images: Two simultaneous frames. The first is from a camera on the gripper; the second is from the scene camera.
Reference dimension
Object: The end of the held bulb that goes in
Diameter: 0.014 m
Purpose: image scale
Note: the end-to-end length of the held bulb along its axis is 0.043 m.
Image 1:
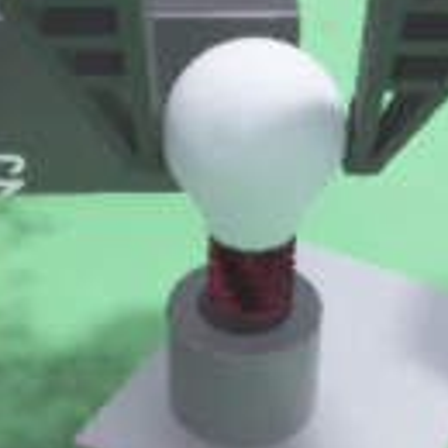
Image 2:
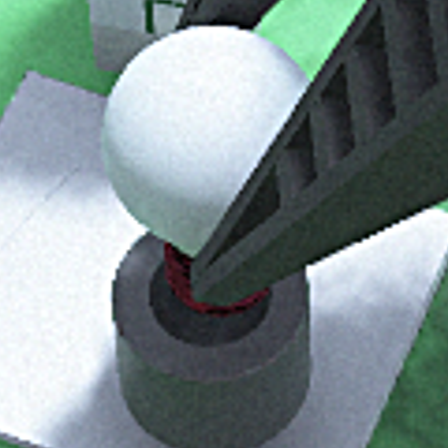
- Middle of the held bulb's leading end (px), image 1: (250, 293)
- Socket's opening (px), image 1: (244, 303)
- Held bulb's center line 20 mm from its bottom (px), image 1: (253, 189)
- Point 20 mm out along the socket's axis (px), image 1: (246, 201)
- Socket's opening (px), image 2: (210, 293)
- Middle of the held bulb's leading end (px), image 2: (221, 271)
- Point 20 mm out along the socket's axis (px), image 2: (204, 208)
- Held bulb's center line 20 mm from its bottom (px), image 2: (216, 185)
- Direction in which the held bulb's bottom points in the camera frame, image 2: [0.01, 0.58, 0.82]
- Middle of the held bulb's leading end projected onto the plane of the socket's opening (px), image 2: (222, 286)
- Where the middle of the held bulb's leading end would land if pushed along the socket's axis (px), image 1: (250, 310)

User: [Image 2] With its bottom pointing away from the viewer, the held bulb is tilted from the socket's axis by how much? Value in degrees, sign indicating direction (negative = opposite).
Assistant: 0

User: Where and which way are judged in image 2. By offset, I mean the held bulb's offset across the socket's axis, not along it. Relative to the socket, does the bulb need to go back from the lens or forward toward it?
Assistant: Forward toward the lens, 0.9 mm.
